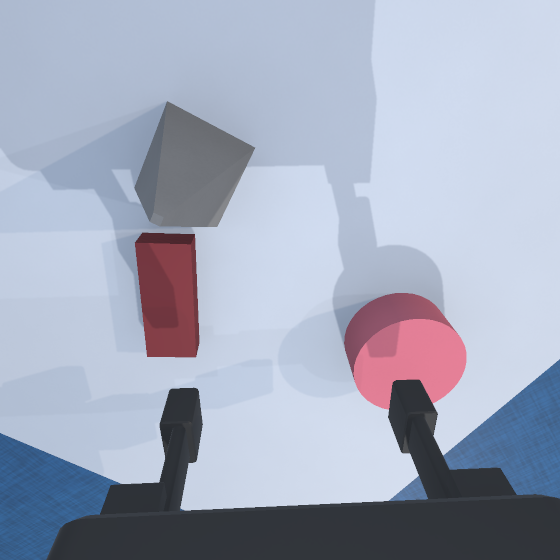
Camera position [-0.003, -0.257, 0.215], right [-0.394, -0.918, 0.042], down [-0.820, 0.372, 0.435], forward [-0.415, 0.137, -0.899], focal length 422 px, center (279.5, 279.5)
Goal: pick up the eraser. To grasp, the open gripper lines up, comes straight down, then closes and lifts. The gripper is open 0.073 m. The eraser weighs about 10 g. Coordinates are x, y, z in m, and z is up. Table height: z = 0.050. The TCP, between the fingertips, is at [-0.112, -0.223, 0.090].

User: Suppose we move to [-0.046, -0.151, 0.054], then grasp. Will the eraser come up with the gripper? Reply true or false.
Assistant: false
